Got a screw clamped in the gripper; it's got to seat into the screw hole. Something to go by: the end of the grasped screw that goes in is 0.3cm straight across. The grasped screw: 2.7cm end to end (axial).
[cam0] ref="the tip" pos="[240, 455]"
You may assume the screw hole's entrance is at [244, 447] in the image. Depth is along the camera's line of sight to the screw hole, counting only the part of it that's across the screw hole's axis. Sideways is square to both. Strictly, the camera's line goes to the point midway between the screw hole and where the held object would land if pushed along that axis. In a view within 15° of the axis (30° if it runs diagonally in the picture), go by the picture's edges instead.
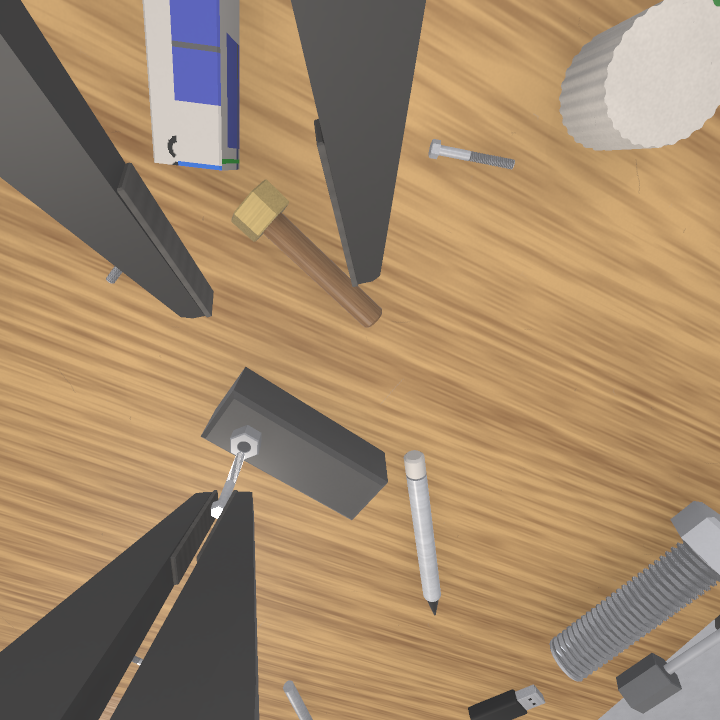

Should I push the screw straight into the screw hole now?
Yes. It's lined up and straight, so guide it straight in.
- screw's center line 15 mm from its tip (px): [229, 485]
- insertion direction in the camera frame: [-0.02, -0.41, 0.91]
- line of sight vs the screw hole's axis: 37°
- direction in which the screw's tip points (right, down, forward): [-0.02, -0.41, 0.91]
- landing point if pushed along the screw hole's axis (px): [243, 447]
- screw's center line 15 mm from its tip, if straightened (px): [229, 485]
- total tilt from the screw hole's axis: 0°
